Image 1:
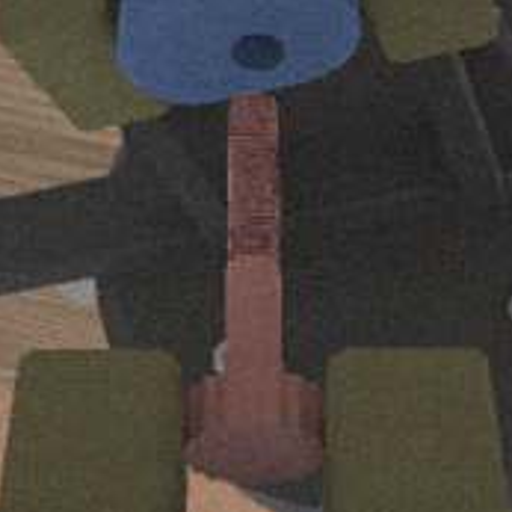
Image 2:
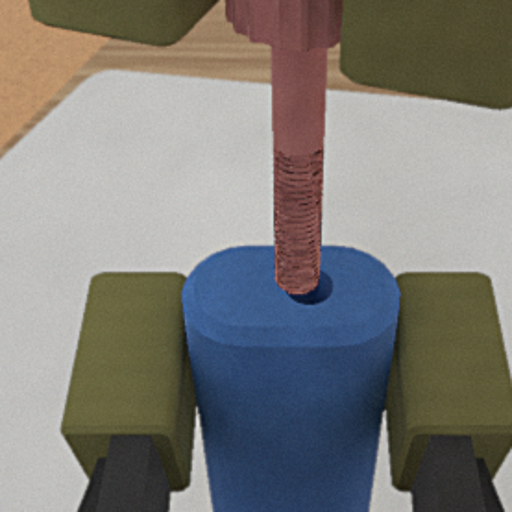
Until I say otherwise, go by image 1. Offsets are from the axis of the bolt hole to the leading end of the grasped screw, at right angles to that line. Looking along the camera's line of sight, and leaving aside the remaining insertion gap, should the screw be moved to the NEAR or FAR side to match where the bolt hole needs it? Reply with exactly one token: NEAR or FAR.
NEAR
